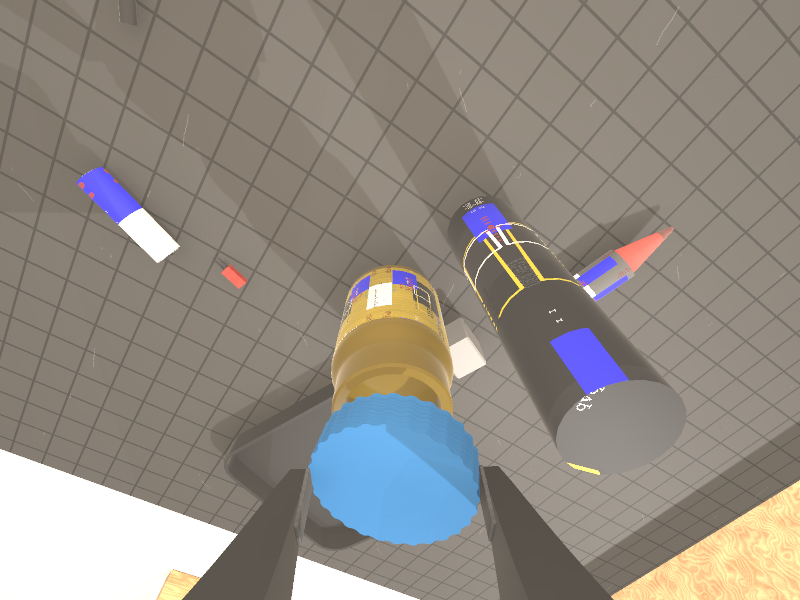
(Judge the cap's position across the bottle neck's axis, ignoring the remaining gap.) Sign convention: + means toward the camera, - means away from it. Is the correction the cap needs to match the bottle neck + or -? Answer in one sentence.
The correction is -.
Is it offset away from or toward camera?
Toward
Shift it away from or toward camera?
Away
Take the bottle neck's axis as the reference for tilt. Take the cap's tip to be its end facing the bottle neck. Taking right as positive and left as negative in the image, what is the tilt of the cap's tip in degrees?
11°
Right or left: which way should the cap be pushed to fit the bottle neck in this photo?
It should be pushed to the left.
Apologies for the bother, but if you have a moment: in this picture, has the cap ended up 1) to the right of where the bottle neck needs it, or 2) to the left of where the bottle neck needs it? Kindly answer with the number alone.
1
